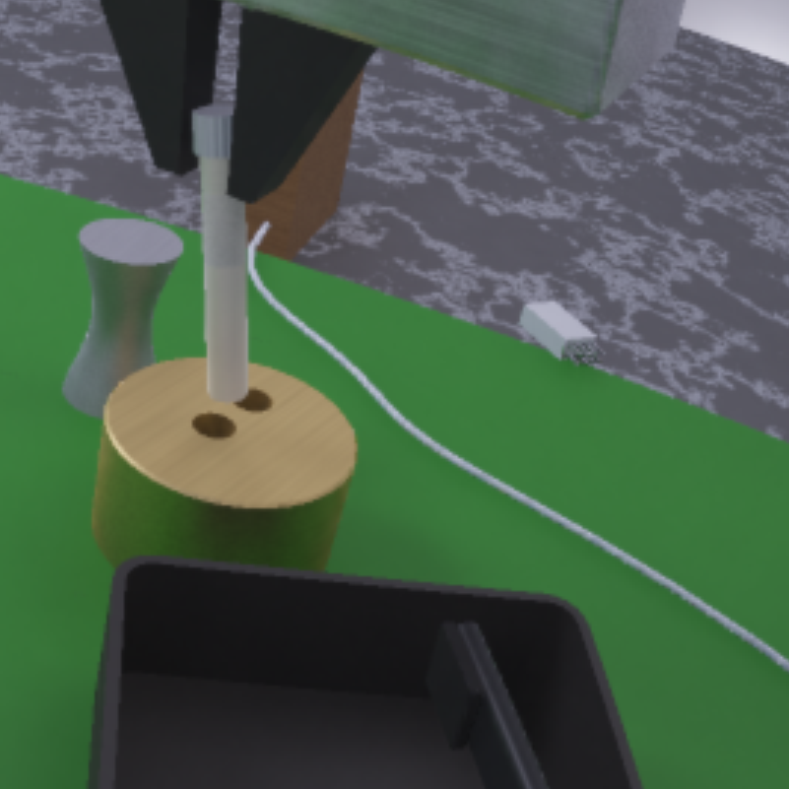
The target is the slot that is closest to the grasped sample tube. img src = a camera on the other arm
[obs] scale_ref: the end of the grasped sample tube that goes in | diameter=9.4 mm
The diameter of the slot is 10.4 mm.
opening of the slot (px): [214, 425]
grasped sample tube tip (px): [227, 394]
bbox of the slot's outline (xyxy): [191, 412, 236, 438]
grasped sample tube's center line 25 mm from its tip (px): [225, 292]
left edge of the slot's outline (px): [192, 421]
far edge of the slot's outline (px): [216, 413]
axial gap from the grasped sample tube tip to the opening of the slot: 8 mm
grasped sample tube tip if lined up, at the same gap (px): [219, 397]
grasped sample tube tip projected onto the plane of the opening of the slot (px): [222, 422]

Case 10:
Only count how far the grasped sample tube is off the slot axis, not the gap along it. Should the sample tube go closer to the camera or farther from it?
Closer

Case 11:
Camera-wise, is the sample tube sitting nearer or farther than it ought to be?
farther

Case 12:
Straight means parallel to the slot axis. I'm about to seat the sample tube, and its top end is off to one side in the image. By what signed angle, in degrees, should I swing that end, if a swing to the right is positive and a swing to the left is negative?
10°

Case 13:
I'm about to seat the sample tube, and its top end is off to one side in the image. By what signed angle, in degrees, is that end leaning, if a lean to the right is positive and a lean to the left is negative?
-10°

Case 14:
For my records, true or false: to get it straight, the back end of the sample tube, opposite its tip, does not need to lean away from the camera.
True

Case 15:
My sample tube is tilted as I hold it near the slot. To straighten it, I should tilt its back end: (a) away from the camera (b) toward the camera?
b

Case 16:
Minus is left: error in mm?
2 mm
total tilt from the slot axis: 12°
